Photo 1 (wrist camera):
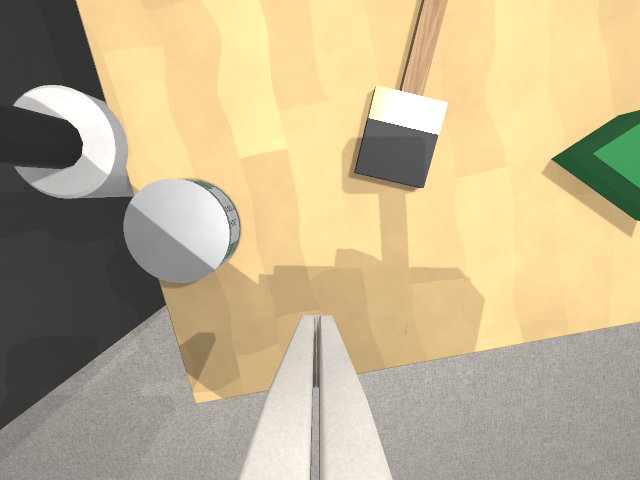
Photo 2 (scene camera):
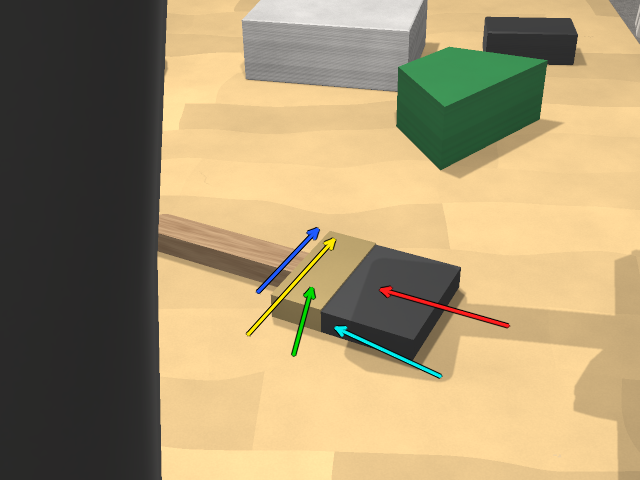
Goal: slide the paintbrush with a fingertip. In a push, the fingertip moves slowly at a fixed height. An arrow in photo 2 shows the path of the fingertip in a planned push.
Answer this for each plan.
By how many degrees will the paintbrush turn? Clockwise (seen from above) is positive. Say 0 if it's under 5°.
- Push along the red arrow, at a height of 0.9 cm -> 0
